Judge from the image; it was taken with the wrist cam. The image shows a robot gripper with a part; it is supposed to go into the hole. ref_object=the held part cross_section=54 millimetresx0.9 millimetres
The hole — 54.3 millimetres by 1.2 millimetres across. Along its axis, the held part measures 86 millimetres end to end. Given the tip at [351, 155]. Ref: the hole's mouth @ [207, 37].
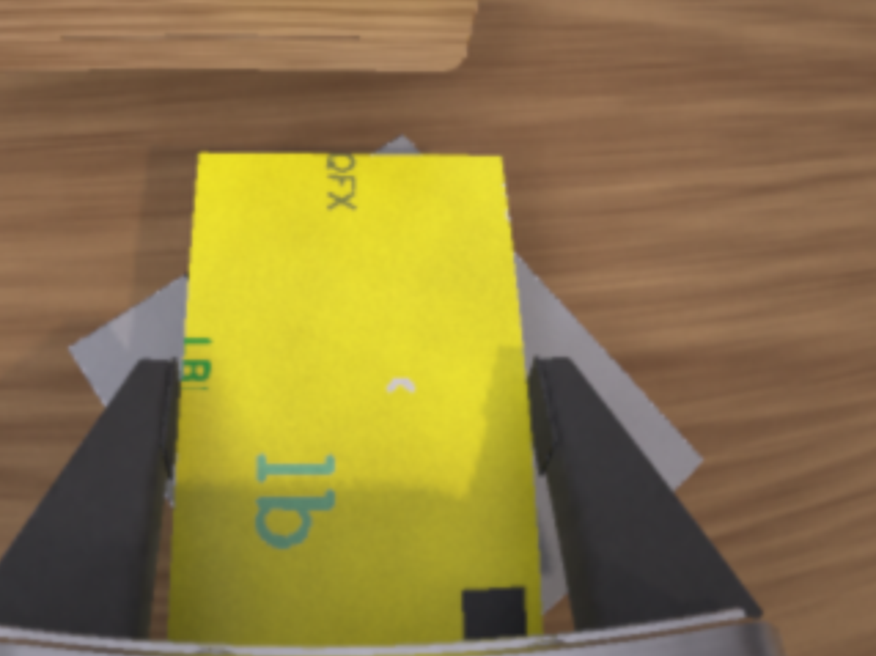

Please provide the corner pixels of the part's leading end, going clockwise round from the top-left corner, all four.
[207, 152], [493, 155], [492, 158], [207, 155]

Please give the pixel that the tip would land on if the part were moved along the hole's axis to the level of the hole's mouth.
[349, 76]

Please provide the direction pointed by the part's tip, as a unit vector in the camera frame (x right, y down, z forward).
[0.01, -0.85, 0.53]

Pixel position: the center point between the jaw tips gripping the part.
[356, 378]

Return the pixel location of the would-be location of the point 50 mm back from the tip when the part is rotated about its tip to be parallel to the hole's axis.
[356, 433]

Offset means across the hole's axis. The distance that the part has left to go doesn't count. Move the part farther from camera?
No

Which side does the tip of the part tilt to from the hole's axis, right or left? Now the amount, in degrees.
0.0°

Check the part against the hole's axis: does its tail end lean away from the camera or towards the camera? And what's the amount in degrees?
Towards, 0.1°

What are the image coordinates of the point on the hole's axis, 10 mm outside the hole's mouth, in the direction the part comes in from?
[203, 81]

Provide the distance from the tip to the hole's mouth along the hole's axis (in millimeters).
17.6 mm
